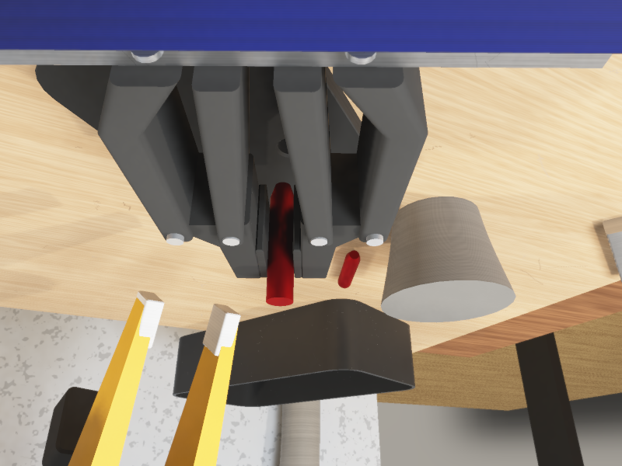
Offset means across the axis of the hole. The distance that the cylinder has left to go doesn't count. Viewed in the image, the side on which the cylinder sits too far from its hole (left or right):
Left
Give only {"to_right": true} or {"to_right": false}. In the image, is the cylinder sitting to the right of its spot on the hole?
{"to_right": false}
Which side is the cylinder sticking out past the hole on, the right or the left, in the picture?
left
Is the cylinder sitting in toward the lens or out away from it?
out
